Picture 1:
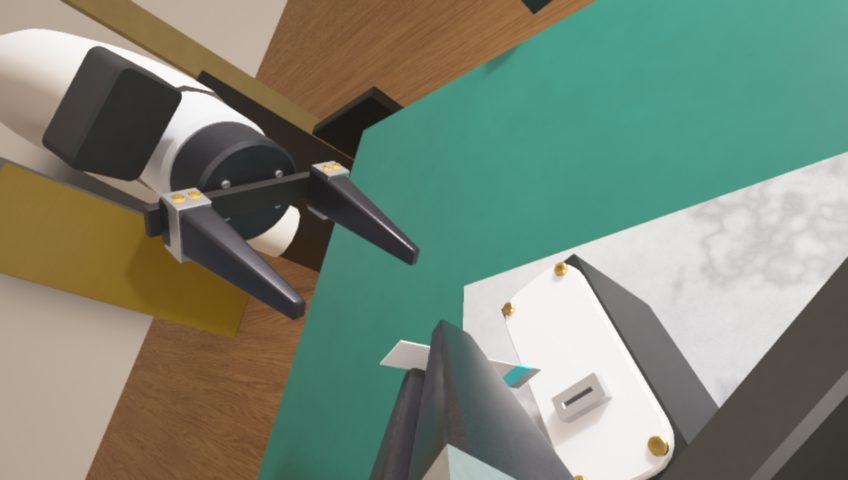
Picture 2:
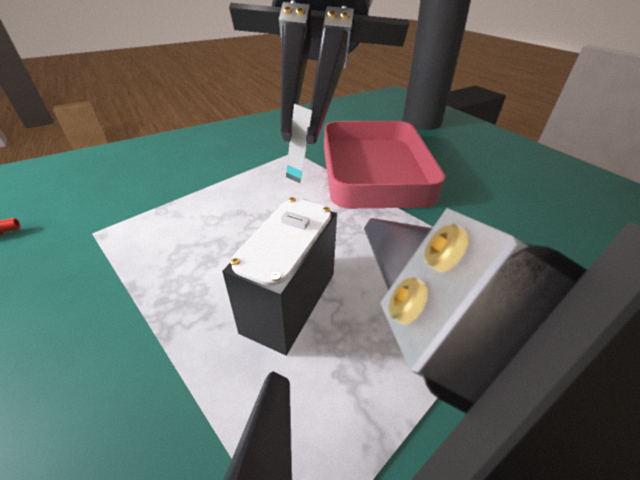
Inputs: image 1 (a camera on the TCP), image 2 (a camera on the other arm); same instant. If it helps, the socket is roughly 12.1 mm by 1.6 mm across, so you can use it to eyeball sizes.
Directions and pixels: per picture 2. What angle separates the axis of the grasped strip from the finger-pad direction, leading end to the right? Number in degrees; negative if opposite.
-6

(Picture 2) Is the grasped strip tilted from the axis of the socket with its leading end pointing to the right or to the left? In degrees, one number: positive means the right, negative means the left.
-8

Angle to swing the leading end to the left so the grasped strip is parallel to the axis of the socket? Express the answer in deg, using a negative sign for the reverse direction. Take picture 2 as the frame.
-8

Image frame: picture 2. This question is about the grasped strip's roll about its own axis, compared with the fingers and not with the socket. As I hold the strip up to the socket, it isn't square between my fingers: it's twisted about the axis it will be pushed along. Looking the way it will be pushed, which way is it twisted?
Clockwise

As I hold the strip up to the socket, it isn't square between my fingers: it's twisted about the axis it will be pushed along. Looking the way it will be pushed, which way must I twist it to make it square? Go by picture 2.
Counterclockwise

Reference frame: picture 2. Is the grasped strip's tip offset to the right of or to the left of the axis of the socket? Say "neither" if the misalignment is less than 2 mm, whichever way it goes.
neither

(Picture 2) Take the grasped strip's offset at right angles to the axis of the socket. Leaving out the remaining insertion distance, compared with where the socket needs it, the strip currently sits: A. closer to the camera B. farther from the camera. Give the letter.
B

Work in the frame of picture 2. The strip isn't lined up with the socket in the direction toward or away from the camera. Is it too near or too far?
Too far

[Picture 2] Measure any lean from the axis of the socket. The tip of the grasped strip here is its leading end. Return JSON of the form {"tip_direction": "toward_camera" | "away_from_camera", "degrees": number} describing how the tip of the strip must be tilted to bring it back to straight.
{"tip_direction": "toward_camera", "degrees": 5}

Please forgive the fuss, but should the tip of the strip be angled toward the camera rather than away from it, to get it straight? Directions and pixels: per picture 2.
Yes
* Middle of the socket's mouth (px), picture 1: (577, 396)
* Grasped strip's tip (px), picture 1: (529, 379)
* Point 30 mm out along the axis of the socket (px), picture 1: (525, 377)
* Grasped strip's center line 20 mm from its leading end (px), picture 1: (479, 369)
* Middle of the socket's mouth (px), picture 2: (295, 217)
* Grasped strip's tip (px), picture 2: (293, 180)
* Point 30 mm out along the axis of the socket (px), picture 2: (293, 181)
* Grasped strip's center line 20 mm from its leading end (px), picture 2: (296, 154)
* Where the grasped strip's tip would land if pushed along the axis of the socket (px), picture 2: (294, 216)
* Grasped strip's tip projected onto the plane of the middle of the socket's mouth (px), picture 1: (580, 398)

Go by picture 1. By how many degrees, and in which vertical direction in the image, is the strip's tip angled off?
7° up

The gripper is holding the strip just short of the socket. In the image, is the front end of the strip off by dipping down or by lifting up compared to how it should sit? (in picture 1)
up
